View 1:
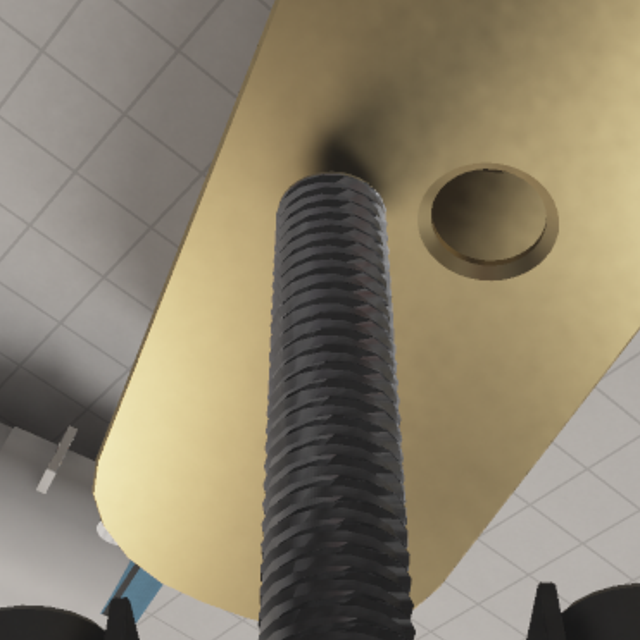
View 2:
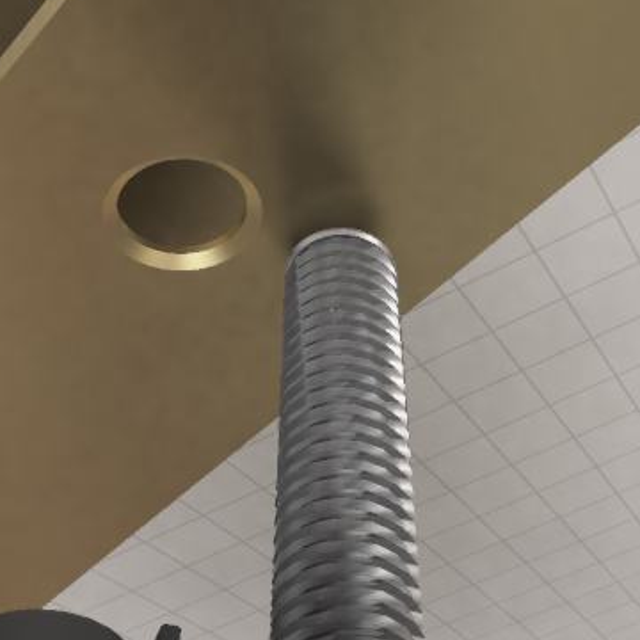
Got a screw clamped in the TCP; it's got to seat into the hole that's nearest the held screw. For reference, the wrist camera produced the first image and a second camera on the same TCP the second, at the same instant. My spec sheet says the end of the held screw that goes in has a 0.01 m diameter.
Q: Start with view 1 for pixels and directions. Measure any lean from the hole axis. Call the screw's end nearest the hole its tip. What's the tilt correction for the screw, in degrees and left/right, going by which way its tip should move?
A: 10.6° right

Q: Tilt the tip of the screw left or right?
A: Right

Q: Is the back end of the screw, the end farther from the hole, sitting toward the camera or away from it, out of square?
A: Away from it

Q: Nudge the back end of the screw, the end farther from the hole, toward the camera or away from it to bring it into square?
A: Toward the camera
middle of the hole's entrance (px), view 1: (487, 224)
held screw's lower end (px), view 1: (331, 212)
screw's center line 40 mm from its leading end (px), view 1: (336, 603)
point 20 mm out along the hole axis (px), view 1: (474, 366)
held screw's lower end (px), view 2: (341, 269)
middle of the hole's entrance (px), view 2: (183, 215)
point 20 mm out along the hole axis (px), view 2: (199, 407)
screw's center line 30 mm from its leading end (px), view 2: (345, 543)
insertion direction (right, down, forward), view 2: [-0.19, -0.76, 0.62]
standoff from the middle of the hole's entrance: 2.2 mm
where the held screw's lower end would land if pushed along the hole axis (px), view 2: (338, 251)
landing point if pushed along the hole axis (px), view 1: (335, 199)

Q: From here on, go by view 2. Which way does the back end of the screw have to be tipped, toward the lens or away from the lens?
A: Away from the lens

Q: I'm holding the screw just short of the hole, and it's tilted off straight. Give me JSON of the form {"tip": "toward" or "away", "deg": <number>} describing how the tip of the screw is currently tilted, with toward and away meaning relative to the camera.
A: {"tip": "away", "deg": 8.5}
